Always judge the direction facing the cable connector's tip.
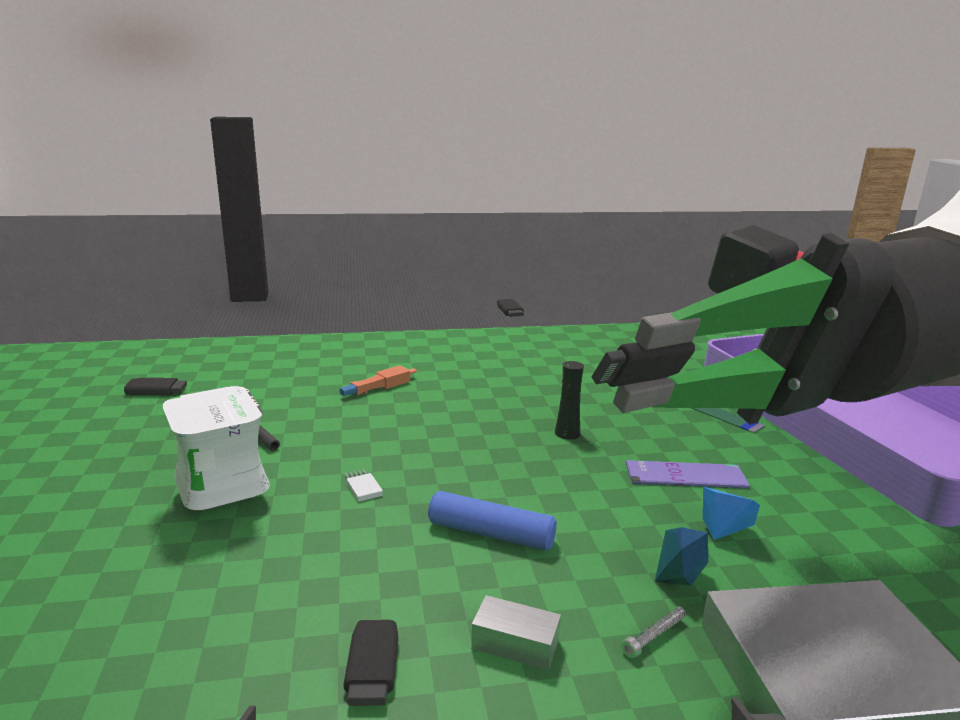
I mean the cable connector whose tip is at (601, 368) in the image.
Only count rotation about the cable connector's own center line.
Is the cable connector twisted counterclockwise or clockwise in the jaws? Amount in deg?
clockwise, 13.2°

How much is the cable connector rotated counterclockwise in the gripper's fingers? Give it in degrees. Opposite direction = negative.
-13.2
